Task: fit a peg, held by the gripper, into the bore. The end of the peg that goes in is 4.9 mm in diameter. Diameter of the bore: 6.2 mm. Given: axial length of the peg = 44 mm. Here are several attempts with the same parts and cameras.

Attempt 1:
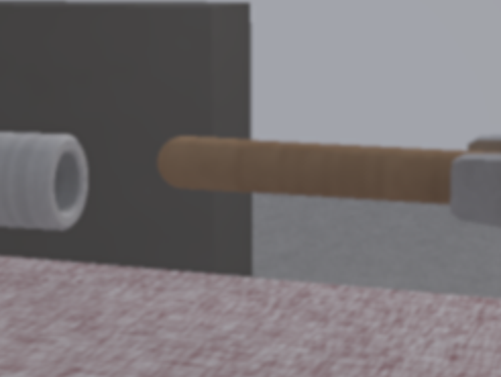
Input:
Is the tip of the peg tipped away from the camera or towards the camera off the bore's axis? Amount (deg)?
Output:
0°

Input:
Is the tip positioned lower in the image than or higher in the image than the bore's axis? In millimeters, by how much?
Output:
2 mm higher

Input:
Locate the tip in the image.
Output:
(159, 161)

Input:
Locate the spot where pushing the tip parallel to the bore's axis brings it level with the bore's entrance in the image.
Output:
(61, 157)

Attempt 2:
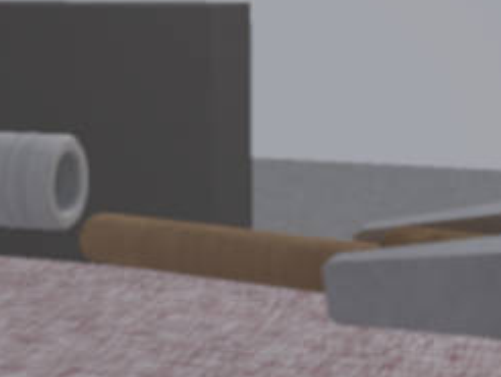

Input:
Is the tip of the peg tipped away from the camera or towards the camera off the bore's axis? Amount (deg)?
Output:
11° away

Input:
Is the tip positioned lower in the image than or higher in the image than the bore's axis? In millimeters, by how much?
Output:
5 mm lower

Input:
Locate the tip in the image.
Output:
(84, 236)

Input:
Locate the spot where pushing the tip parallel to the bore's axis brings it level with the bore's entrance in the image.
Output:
(68, 235)

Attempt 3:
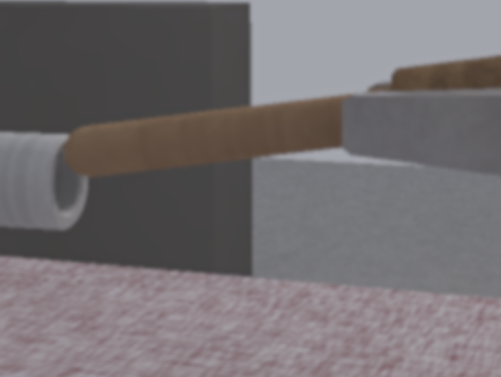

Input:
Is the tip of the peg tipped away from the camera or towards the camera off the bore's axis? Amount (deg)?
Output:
4° towards

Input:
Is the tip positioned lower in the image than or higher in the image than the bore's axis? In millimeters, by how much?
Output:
3 mm higher

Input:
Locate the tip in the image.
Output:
(65, 154)

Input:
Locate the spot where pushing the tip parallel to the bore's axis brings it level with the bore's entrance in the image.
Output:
(62, 154)

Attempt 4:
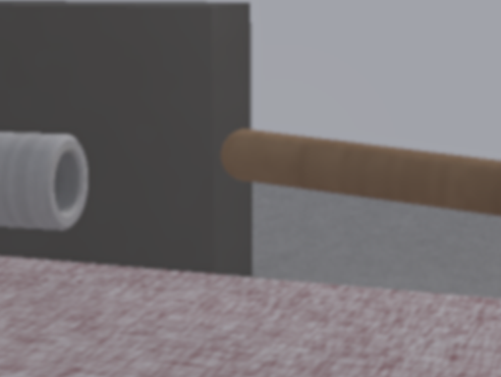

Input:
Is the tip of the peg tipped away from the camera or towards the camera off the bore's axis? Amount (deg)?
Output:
3° away

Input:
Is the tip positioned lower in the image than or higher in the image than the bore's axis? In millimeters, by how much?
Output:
4 mm higher

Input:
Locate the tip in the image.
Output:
(223, 151)

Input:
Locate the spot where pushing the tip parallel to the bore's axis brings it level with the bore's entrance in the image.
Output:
(68, 145)

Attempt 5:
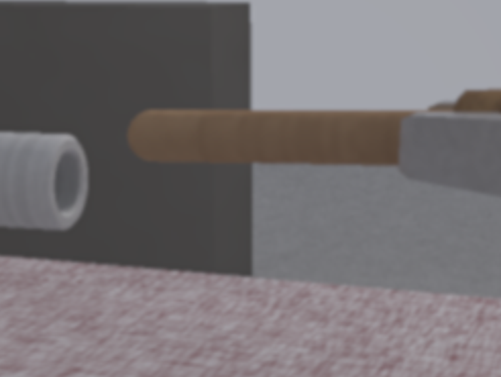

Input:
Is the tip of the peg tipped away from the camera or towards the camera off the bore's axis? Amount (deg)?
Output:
7° away

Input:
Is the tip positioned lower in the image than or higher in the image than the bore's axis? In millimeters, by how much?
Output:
5 mm higher

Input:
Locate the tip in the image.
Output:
(131, 135)

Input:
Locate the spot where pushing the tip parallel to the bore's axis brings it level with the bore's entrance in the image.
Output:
(65, 132)

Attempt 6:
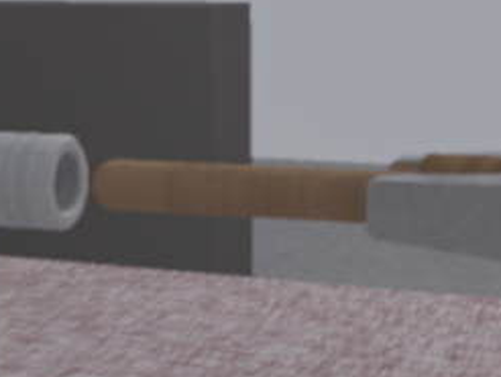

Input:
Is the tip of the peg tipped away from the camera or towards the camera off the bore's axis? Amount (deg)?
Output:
0°

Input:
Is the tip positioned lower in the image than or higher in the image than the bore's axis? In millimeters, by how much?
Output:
0 mm

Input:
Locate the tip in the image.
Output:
(94, 183)

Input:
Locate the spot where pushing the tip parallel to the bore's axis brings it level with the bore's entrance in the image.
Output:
(69, 182)

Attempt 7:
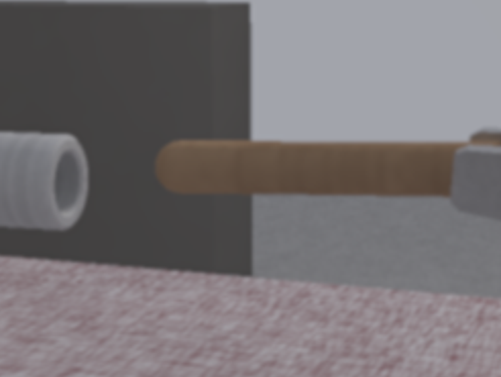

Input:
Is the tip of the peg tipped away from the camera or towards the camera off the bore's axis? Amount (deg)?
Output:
2° towards

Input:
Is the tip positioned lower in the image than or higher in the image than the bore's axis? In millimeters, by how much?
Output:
2 mm higher

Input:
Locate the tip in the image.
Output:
(157, 166)

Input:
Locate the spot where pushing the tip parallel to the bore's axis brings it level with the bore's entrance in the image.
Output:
(57, 162)

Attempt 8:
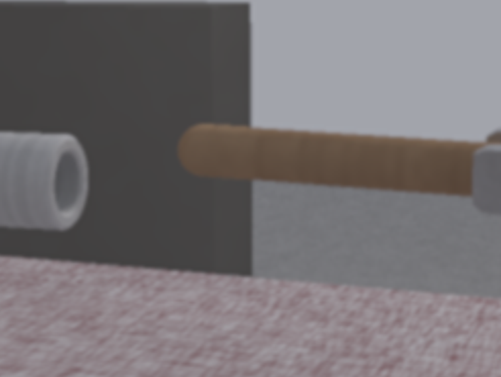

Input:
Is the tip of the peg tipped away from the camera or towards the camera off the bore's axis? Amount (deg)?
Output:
1° away

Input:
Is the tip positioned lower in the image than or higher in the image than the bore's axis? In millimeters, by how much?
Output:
4 mm higher

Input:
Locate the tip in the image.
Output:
(180, 148)

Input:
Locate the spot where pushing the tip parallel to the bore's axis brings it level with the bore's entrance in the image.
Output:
(64, 144)
